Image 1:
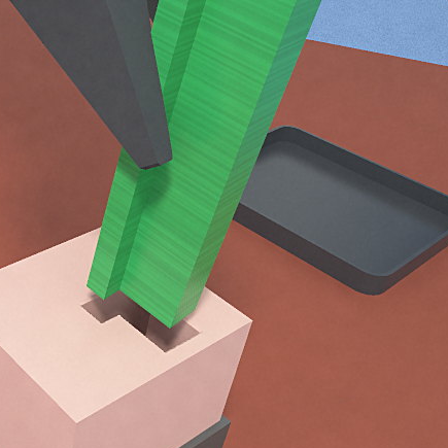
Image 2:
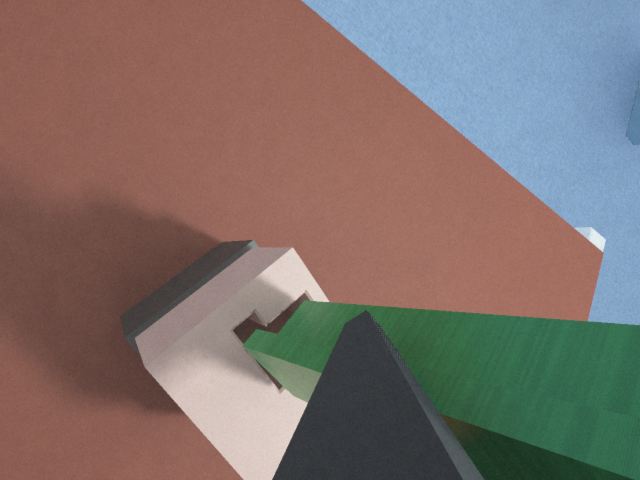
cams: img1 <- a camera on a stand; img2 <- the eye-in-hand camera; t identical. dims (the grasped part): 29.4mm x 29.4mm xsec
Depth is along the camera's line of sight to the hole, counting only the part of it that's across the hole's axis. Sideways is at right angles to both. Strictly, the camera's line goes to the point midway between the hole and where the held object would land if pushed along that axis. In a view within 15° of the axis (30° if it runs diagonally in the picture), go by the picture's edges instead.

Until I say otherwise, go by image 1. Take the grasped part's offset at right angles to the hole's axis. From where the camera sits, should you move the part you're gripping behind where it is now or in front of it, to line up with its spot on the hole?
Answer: In front
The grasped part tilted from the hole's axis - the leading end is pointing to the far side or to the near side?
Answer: far side
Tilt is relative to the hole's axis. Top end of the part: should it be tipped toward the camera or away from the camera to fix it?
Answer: away
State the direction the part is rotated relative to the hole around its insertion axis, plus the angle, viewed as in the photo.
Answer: counterclockwise, 7°
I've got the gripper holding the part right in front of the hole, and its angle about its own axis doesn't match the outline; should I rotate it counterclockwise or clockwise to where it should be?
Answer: Rotate it 7° clockwise.
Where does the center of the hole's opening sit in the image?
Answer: (148, 312)
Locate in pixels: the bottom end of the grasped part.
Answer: (147, 293)
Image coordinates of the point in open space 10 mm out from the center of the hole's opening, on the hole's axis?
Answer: (152, 289)
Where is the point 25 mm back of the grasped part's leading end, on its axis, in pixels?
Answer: (166, 237)
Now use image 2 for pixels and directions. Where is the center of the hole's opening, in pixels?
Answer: (287, 333)
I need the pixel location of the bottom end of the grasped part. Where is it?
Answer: (291, 340)
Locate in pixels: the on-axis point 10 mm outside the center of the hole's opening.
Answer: (298, 338)
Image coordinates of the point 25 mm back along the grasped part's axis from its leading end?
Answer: (328, 349)
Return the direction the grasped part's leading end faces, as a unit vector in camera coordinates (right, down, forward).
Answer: [-0.55, 0.09, 0.83]
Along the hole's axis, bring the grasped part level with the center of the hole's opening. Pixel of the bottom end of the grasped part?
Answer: (284, 336)
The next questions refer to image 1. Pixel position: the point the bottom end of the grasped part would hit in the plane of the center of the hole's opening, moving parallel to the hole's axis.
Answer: (144, 309)
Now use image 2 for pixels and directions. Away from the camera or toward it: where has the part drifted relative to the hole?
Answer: Toward it
